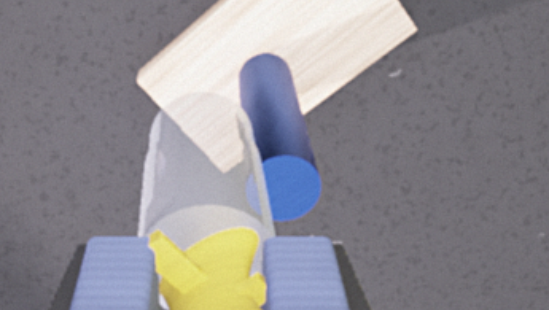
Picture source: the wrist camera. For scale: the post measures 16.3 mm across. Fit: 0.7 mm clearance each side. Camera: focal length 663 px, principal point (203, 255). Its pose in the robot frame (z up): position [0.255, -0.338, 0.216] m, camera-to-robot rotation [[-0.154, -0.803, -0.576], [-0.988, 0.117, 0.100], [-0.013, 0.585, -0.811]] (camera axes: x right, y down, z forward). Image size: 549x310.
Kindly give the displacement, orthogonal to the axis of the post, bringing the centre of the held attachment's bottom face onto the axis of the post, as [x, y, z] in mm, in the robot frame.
[-15.8, -15.6, 0.0]

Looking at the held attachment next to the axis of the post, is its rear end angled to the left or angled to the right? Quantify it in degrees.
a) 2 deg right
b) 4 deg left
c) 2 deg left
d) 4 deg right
a

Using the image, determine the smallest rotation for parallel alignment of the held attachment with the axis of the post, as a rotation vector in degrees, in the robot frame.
[-2, 1, 0]

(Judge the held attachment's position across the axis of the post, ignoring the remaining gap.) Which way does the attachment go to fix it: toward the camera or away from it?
Away from the camera, 15.0 mm.

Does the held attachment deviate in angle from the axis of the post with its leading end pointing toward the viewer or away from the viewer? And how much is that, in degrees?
Toward, 1 deg

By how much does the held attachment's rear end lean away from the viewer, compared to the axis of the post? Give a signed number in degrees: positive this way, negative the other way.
1

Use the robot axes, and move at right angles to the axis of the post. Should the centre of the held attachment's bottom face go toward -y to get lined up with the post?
Yes

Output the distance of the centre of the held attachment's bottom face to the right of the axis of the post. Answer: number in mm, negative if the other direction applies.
-16.3

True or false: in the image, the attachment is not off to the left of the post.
False

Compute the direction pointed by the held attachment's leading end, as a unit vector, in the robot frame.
[0.02, 0.03, -1.00]

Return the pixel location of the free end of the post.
(283, 189)

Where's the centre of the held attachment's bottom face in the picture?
(201, 139)

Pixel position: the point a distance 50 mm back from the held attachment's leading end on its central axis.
(209, 298)

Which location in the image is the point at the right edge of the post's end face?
(320, 186)

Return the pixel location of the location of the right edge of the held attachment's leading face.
(252, 133)

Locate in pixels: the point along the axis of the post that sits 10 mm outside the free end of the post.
(287, 213)

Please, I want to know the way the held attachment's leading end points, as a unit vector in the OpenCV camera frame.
[-0.02, -0.60, 0.80]

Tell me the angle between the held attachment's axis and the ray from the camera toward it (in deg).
27 deg

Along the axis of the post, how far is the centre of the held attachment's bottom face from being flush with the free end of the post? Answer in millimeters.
2.7 mm

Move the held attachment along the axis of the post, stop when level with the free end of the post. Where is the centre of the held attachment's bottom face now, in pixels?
(201, 133)
